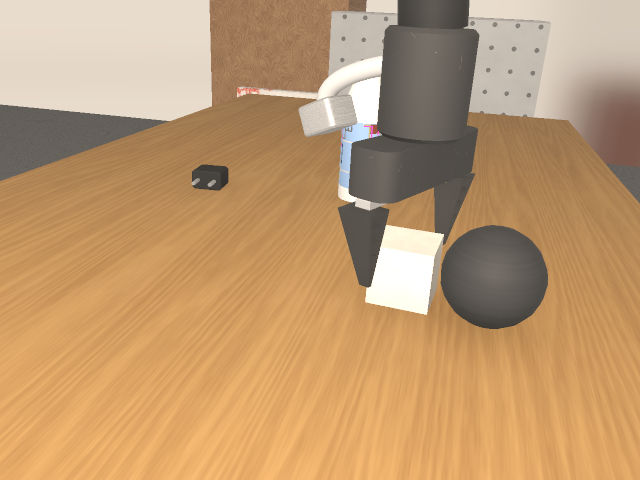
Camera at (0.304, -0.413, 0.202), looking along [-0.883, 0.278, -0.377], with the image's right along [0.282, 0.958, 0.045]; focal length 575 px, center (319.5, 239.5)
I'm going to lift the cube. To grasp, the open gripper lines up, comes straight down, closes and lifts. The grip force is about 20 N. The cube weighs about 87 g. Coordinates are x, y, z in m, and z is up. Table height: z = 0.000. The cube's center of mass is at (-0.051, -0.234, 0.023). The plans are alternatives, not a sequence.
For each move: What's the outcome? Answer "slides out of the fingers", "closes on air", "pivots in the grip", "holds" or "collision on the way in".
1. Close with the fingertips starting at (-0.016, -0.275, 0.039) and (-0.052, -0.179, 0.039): slides out of the fingers
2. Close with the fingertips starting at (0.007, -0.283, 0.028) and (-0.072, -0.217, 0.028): holds
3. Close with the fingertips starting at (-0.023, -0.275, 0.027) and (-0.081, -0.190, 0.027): holds
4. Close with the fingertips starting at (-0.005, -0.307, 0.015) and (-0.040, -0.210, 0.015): collision on the way in
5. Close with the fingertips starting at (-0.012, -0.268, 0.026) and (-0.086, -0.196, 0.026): holds
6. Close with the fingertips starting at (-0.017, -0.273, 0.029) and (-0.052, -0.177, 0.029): slides out of the fingers
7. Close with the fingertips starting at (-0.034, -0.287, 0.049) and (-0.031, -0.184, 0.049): collision on the way in
